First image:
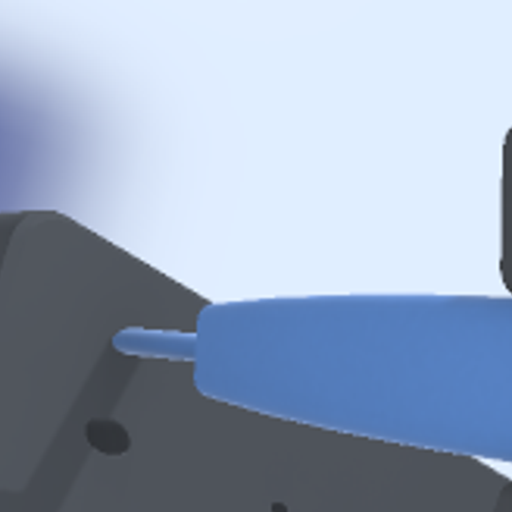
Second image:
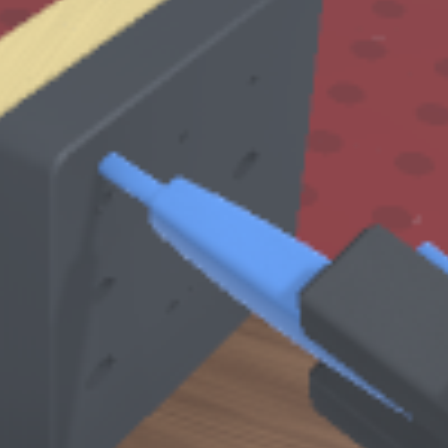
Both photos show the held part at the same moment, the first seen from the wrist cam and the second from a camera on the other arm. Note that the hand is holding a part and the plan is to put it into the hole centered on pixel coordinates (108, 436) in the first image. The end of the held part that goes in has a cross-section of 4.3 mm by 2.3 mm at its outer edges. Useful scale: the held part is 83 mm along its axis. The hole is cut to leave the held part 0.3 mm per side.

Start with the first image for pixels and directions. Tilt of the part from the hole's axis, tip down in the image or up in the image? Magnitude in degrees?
4° up
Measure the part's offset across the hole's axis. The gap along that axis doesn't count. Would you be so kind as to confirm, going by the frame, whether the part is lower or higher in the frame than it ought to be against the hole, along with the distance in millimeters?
Higher, 8.0 mm
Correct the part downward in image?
Yes
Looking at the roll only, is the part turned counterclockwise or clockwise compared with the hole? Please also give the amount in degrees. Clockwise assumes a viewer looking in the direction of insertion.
20° counterclockwise
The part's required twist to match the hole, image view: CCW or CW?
CW
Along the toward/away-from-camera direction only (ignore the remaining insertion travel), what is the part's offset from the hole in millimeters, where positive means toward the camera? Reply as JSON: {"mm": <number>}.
{"mm": -2.4}
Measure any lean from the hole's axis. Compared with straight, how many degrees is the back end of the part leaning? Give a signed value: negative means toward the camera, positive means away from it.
-7°
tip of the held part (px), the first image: (133, 341)
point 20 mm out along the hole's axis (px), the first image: (299, 441)
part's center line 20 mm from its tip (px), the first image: (299, 357)
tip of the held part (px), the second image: (106, 162)
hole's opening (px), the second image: (104, 201)
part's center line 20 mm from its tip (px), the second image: (202, 227)
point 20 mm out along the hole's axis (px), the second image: (208, 249)
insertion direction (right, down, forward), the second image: [-0.82, -0.36, 0.43]
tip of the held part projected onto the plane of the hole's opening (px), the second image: (103, 161)
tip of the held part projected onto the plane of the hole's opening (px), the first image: (129, 341)
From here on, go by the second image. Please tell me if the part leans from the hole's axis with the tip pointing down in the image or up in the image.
up
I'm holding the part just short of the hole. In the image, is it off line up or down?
up
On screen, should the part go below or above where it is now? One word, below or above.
below
